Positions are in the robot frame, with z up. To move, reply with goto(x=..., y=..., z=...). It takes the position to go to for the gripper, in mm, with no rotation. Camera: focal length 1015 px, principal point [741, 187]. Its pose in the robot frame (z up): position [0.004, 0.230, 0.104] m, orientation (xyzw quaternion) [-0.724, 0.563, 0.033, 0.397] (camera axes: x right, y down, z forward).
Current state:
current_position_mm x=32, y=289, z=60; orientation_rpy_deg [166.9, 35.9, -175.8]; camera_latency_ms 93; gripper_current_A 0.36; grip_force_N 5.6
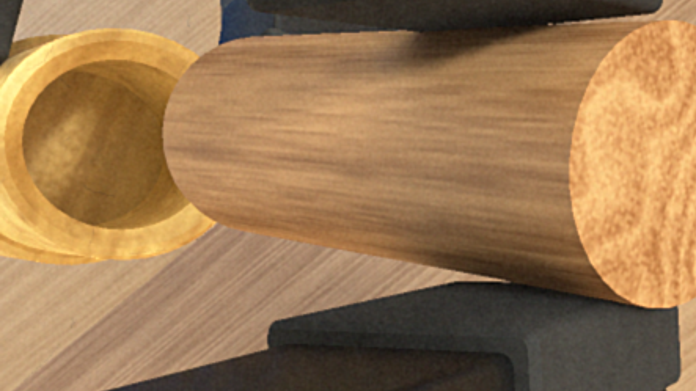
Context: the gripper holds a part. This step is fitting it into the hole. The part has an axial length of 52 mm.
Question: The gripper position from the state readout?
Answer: x=32, y=289, z=60
